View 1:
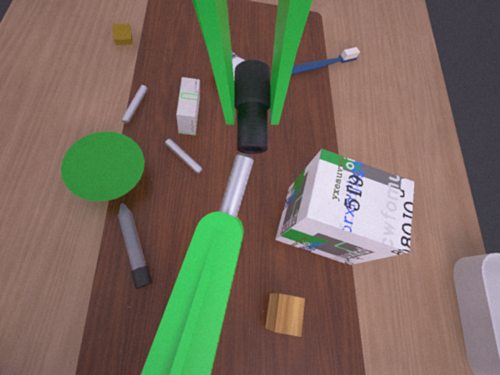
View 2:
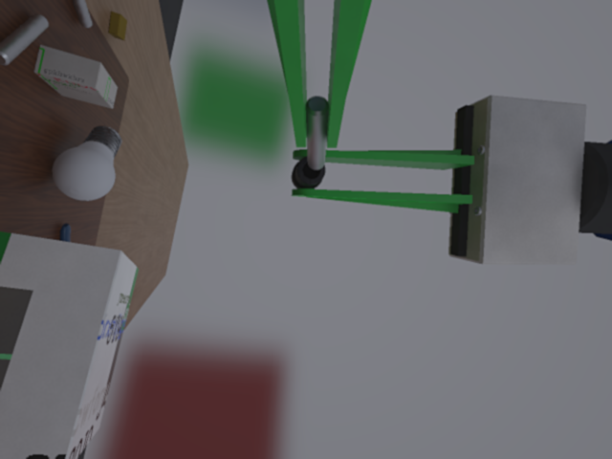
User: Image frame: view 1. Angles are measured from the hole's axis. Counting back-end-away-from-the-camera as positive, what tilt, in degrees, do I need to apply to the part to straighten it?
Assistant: -6 degrees
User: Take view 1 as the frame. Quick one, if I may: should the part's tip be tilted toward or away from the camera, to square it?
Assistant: Away
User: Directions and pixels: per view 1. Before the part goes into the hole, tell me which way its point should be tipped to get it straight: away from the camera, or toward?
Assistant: Away
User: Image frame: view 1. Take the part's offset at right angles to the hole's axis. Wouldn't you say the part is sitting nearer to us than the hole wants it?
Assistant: Yes
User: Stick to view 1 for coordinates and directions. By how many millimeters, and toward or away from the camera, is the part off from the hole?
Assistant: 1.9 mm toward the camera.
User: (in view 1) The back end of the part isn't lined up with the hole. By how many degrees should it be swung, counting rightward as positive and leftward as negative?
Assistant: +17°
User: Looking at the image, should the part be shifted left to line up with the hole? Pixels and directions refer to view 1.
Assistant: No
